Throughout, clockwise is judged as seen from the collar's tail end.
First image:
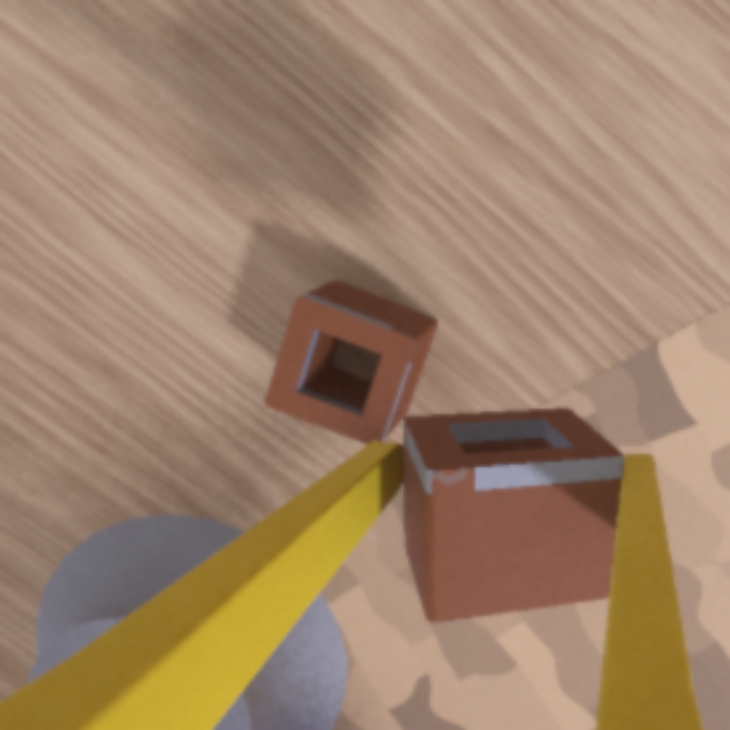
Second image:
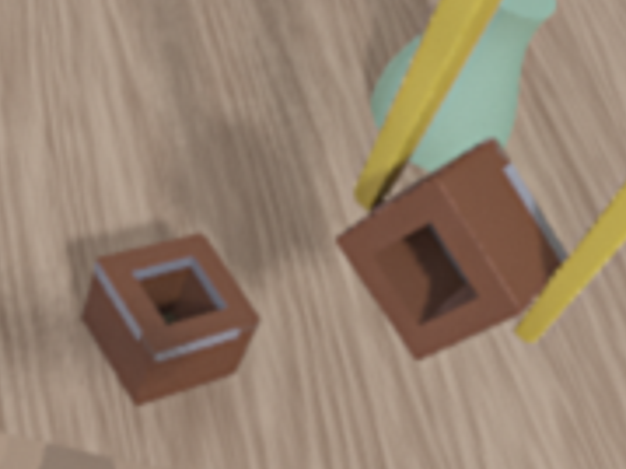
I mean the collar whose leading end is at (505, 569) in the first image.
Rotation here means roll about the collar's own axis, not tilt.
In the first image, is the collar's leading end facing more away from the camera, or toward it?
Away

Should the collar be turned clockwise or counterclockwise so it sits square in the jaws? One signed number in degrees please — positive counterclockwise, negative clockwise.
-22.5
